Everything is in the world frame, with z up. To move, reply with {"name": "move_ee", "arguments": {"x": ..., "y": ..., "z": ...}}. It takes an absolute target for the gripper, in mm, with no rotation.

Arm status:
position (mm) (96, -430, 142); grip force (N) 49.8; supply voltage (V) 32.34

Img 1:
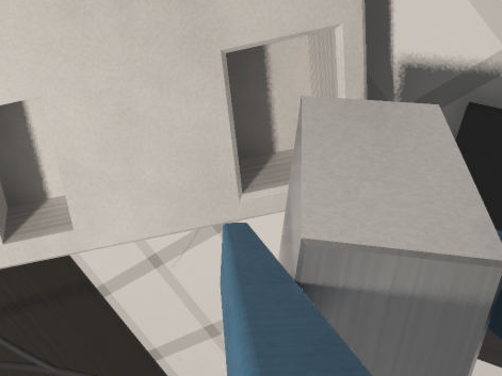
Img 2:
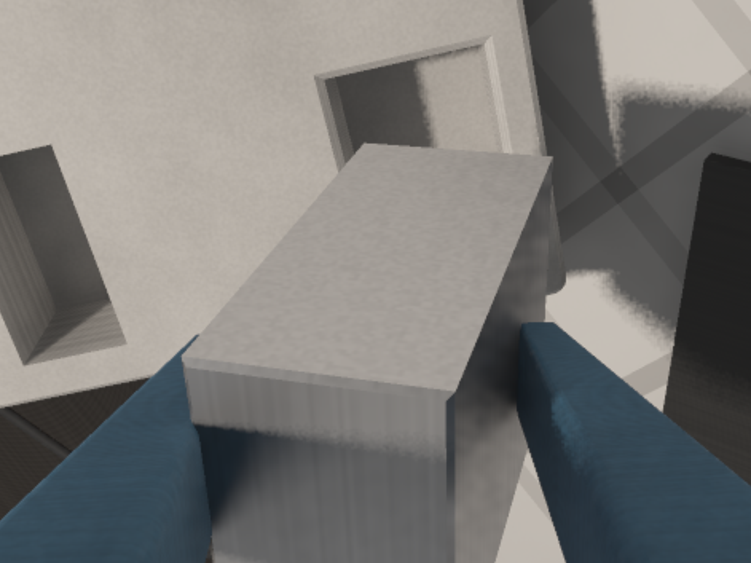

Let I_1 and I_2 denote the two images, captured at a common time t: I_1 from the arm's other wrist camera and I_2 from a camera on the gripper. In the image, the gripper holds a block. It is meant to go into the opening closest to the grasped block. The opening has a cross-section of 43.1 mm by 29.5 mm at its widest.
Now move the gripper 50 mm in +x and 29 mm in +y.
{"name": "move_ee", "arguments": {"x": 146, "y": -401, "z": 142}}
